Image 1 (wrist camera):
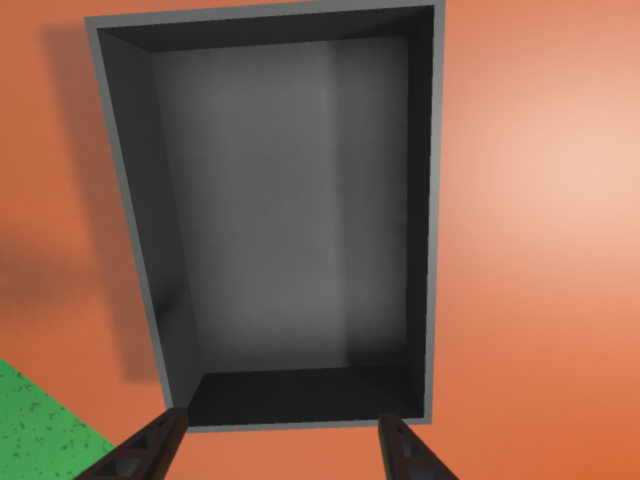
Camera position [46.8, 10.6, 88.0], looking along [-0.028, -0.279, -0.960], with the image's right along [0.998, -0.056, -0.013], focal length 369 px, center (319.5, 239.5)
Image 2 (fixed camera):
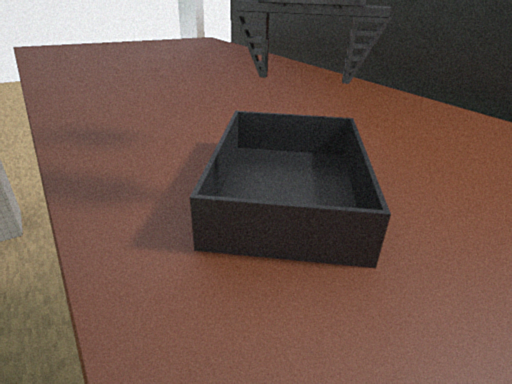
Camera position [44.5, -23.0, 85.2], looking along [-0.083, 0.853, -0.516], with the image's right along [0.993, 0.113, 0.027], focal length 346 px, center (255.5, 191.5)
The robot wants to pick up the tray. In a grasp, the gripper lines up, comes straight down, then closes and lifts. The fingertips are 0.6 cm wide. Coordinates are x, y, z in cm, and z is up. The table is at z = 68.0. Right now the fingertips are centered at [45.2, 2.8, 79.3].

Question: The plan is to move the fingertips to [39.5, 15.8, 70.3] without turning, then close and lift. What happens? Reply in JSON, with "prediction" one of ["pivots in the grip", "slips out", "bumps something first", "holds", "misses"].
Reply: {"prediction": "bumps something first"}
